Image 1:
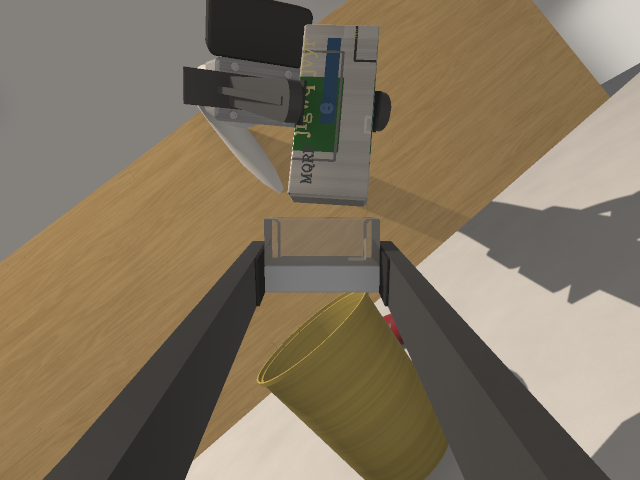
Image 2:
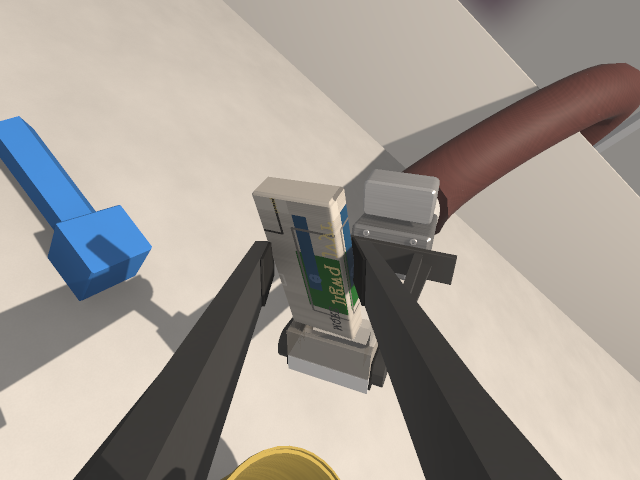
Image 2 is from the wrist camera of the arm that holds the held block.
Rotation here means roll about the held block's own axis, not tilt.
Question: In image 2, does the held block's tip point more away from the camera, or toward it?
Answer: away
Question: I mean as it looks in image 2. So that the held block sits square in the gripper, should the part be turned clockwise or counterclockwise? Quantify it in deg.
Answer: counterclockwise, 27 degrees
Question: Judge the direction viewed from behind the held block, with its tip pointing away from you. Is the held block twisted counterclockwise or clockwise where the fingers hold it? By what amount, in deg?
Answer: clockwise, 27 degrees
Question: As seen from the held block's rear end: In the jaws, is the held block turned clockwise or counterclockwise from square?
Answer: clockwise
